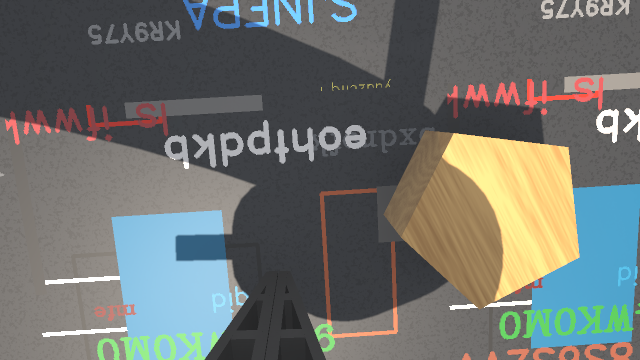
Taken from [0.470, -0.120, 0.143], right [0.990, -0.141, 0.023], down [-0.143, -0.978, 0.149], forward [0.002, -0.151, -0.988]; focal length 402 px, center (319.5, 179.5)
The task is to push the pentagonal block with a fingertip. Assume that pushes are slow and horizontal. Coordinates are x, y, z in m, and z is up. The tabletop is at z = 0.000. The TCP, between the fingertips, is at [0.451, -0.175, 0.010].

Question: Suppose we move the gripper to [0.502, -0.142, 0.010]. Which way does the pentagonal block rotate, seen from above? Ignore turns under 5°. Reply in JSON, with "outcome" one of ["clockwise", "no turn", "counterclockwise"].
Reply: {"outcome": "clockwise"}
